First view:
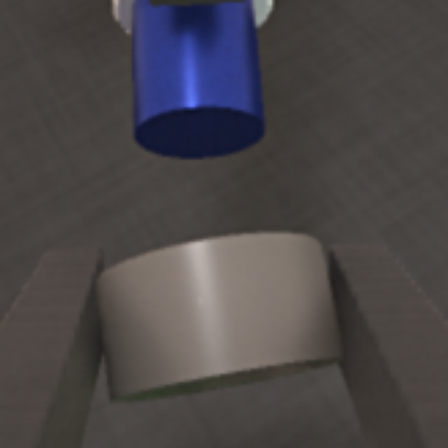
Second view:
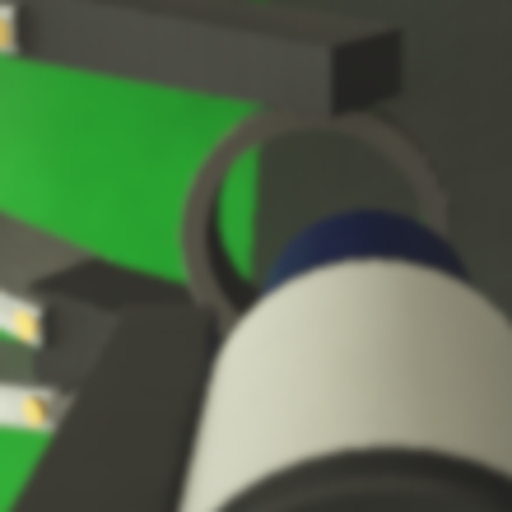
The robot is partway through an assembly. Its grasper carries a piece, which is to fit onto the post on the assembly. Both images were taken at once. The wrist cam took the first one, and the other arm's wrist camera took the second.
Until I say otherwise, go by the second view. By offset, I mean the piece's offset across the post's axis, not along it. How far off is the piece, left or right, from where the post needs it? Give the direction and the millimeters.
6.3 mm left
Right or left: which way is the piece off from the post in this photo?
It's off to the left.
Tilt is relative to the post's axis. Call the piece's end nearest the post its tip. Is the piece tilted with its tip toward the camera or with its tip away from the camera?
It's tilted 7° with its tip toward the camera.
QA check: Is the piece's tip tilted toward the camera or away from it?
The tip is tilted 7° toward the camera.
